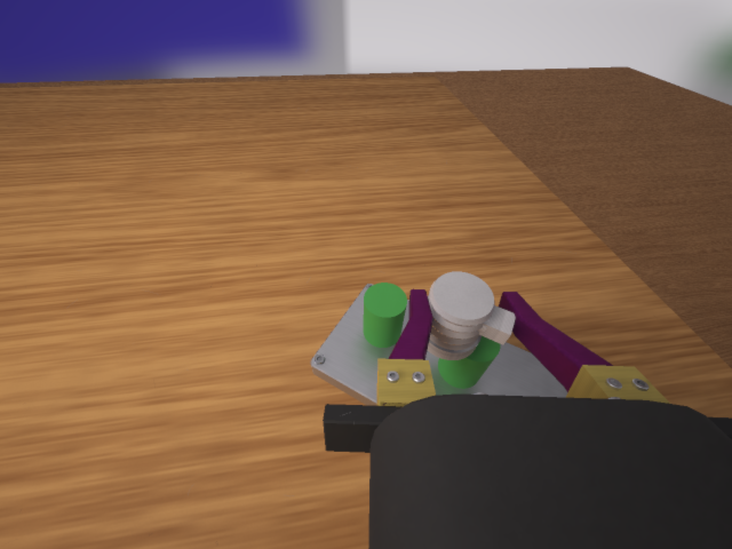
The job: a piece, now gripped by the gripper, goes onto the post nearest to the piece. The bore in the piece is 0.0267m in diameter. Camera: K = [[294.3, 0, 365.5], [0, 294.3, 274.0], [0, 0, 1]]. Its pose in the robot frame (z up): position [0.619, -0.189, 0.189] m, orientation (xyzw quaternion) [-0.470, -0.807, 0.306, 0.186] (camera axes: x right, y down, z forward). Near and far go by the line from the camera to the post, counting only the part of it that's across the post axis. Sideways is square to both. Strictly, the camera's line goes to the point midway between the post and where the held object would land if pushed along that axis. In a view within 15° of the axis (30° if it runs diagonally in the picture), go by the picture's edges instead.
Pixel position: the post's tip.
(475, 339)

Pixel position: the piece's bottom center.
(446, 332)

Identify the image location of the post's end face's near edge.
(466, 358)

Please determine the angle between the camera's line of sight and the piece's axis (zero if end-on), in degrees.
32.9°

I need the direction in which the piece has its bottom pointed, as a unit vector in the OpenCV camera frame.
[0.00, 0.65, 0.76]

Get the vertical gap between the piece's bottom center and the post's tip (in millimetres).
2.7 mm

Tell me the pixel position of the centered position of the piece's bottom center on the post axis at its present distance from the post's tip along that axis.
(476, 336)

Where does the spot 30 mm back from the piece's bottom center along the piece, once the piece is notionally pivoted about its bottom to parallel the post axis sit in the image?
(461, 298)

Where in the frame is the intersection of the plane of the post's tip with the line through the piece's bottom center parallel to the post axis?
(445, 335)

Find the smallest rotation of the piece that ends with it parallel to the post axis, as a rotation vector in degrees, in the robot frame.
[0, -1, 0]

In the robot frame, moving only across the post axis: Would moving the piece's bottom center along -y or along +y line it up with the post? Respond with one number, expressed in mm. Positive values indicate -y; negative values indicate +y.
-14.5

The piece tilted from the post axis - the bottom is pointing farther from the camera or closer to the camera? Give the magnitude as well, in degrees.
farther, 1.4°

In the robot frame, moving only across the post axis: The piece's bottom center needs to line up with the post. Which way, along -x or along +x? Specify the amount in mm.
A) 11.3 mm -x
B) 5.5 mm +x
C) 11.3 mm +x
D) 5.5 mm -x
D

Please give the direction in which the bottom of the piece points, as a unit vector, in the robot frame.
[-0.02, 0.00, -1.00]
